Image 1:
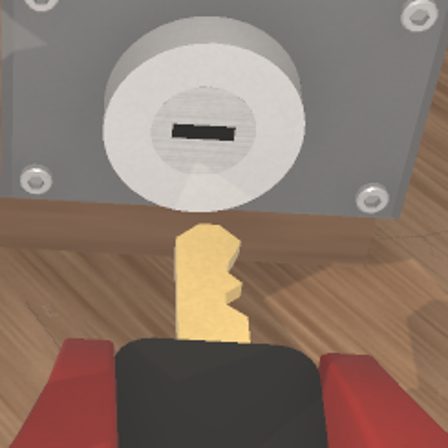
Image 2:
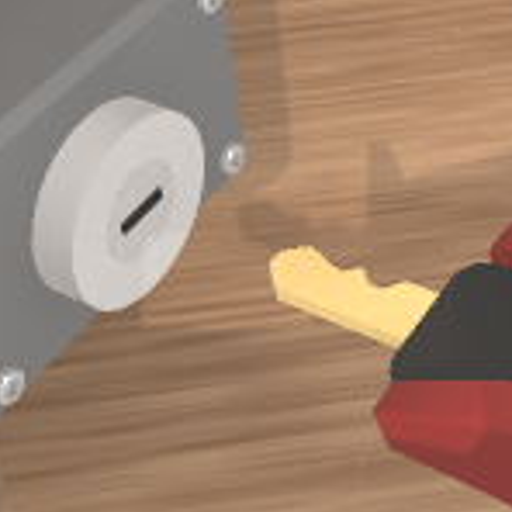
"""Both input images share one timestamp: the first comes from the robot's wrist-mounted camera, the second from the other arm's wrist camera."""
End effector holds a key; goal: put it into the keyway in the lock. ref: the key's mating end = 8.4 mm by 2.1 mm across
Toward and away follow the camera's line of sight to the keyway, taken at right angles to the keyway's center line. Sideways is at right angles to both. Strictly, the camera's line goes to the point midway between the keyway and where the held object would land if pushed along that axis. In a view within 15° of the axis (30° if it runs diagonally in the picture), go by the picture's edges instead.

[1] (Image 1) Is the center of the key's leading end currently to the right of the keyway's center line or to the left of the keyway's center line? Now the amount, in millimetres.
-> 0.0 mm
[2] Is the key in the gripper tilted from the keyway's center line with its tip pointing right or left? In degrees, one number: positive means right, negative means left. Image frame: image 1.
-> 0
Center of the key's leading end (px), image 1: (208, 230)
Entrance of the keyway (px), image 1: (203, 132)
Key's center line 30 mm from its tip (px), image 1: (215, 401)
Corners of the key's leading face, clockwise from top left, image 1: (199, 223), (219, 224), (217, 238), (197, 236)
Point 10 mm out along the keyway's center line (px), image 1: (205, 176)
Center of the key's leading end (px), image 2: (275, 263)
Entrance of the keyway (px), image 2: (141, 210)
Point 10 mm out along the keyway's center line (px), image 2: (202, 235)
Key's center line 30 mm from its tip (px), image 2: (483, 346)
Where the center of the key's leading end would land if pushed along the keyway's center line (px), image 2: (142, 210)
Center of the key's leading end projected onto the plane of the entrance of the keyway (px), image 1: (203, 132)
